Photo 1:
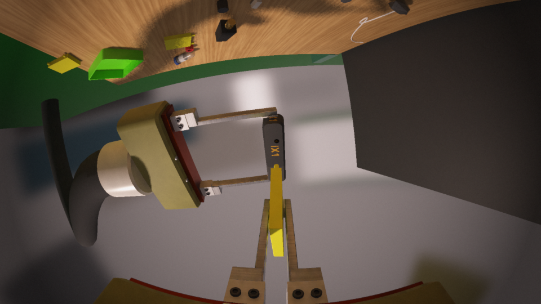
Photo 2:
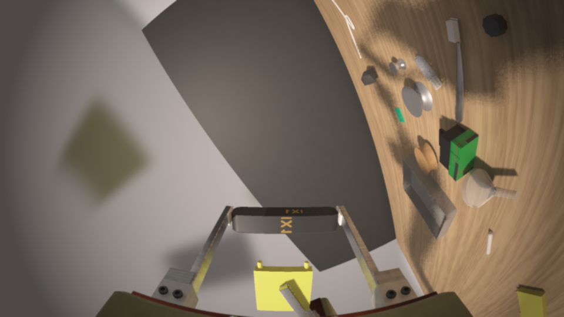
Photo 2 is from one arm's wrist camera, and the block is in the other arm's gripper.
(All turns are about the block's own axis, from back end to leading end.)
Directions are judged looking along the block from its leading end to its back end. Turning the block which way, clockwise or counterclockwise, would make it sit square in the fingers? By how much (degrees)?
counterclockwise, 3°
